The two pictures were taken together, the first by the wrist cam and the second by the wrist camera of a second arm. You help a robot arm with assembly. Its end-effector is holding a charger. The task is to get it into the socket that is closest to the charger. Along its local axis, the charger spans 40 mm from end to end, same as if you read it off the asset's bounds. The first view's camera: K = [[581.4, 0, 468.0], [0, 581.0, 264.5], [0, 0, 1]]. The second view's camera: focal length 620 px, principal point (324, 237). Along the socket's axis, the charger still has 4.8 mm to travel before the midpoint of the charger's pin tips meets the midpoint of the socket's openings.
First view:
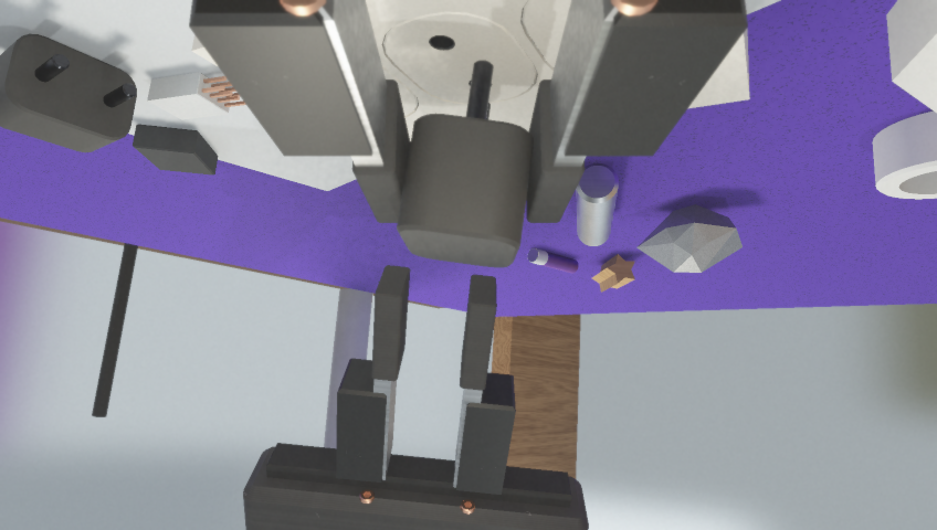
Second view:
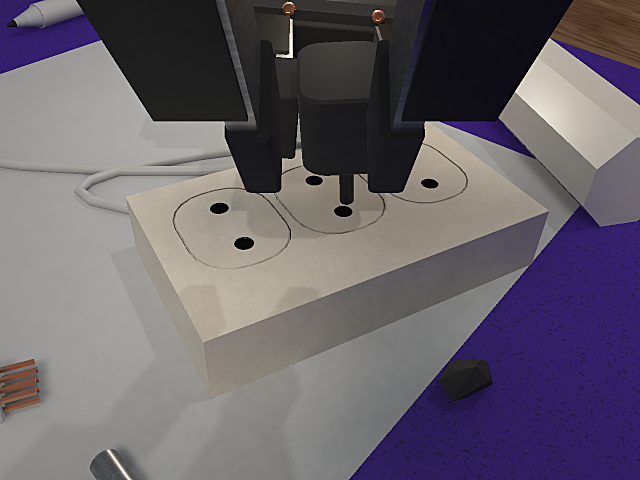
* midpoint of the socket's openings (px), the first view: (462, 64)
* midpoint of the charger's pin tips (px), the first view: (483, 84)
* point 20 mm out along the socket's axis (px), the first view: (456, 144)
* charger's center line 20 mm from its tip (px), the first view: (471, 166)
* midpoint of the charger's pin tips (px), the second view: (344, 182)
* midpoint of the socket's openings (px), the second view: (328, 195)
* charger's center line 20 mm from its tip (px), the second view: (343, 129)
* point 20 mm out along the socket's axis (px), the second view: (330, 141)
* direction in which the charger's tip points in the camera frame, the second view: [0.04, 0.74, 0.67]
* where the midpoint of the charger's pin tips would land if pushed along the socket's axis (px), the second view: (344, 195)
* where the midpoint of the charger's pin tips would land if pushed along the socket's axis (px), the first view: (484, 65)
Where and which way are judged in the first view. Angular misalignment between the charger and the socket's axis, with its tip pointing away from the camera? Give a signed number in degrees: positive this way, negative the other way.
-3
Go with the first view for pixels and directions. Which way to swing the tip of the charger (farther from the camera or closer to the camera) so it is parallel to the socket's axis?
farther
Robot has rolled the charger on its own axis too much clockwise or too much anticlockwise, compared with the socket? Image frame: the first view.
clockwise
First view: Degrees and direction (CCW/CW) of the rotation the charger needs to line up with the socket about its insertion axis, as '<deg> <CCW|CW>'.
27 CCW
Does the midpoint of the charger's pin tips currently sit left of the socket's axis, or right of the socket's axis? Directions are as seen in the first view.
right
